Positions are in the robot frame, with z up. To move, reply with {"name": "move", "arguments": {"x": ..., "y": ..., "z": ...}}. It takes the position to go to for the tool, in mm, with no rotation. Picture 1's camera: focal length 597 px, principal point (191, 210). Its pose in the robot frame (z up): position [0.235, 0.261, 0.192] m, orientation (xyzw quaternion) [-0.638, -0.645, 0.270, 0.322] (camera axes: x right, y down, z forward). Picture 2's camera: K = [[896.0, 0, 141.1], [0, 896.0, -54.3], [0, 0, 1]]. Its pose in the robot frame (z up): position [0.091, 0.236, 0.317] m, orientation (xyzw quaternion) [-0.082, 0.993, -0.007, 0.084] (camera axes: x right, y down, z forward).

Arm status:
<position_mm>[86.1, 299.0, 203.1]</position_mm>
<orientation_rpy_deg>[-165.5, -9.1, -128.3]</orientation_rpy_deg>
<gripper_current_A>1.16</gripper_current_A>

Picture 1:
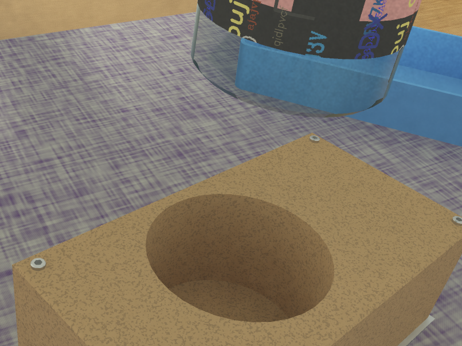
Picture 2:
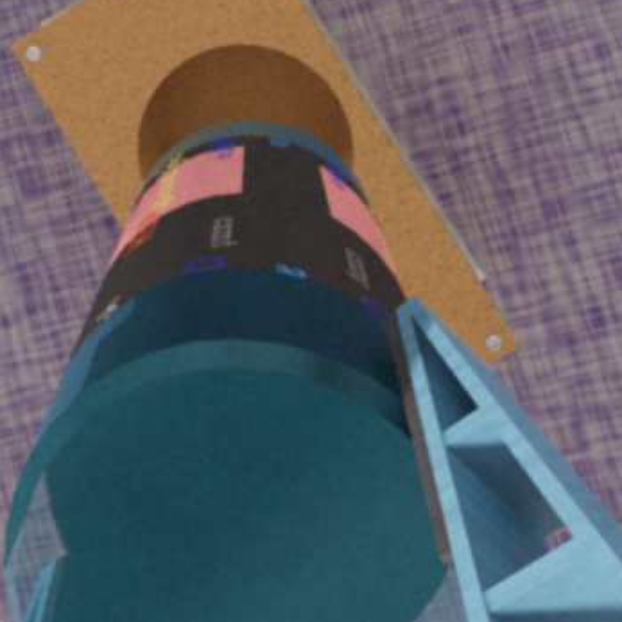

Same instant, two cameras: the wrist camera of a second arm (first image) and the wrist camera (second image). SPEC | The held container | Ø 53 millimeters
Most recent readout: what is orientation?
[-165.5, -9.1, -128.3]
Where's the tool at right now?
[86.1, 299.0, 203.1]
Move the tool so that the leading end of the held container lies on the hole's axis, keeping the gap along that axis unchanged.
{"name": "move", "arguments": {"x": 89.2, "y": 296.7, "z": 203.4}}
